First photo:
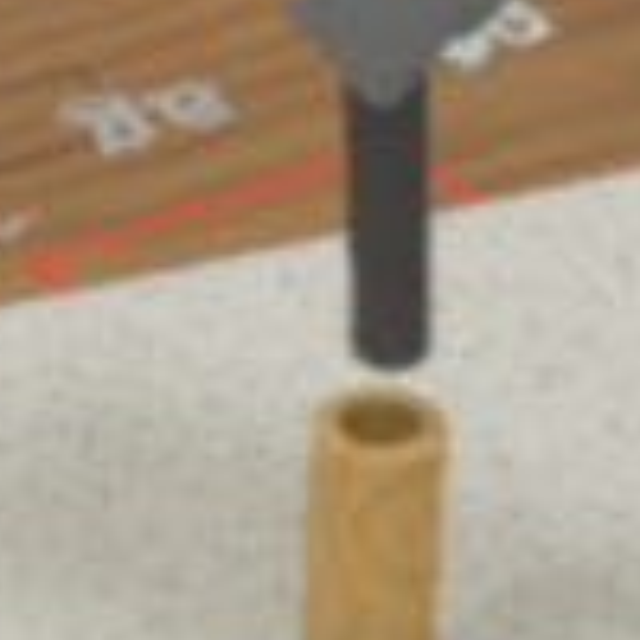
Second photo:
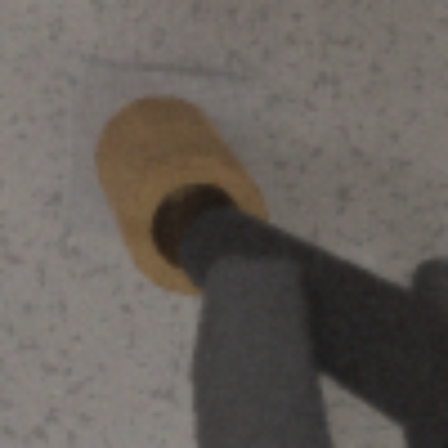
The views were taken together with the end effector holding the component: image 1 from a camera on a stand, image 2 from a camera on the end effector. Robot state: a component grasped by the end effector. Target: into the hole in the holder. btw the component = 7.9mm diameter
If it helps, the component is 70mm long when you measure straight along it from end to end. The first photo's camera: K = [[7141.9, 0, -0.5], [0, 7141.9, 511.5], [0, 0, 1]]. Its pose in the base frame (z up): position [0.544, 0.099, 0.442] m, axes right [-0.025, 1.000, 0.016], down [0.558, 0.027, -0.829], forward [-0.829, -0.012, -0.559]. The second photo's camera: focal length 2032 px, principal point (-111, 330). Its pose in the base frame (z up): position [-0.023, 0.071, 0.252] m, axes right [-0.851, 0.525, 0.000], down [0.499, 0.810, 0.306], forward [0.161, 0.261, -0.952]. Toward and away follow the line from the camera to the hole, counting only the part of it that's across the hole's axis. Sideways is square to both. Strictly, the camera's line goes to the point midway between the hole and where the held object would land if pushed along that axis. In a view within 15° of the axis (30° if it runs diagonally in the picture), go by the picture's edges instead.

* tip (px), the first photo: (391, 360)
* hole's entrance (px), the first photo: (379, 422)
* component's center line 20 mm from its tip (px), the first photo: (387, 164)
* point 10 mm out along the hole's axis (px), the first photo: (384, 333)
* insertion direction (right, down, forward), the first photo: [-0.02, 0.83, 0.56]
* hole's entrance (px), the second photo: (197, 227)
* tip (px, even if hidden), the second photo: (220, 250)
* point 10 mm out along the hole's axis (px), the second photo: (214, 257)
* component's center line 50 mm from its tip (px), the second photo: (412, 360)
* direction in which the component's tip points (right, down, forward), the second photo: [-0.08, -0.18, 0.98]
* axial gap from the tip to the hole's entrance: 6.5 mm
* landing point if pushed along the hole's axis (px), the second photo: (209, 230)
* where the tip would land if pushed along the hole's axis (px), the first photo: (388, 418)

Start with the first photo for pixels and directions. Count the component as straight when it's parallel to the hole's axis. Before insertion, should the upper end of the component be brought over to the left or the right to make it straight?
right

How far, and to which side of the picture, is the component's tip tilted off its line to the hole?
4° to the right

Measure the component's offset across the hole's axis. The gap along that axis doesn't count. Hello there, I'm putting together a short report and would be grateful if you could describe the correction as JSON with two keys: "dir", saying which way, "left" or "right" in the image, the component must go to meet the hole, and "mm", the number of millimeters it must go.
{"dir": "left", "mm": 0.8}

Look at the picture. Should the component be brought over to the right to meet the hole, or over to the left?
left

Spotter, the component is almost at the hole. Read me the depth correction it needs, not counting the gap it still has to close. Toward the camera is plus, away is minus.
+0.9 mm

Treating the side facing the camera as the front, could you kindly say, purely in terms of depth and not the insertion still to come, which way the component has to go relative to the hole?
Toward the front

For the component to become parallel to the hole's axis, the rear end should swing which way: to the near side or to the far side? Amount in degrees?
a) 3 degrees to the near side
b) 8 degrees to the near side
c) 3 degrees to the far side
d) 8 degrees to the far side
b

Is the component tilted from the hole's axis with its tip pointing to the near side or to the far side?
near side

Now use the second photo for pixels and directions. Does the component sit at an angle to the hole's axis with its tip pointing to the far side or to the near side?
far side

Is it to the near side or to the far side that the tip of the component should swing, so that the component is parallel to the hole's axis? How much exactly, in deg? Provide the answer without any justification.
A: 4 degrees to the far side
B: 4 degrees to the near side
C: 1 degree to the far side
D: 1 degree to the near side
B

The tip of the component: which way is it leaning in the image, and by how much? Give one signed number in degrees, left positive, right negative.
8°

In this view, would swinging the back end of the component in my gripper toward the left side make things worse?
No

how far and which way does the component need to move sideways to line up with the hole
0.8 mm left

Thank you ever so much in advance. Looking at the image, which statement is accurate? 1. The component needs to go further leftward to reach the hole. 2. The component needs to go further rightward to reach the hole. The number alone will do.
1
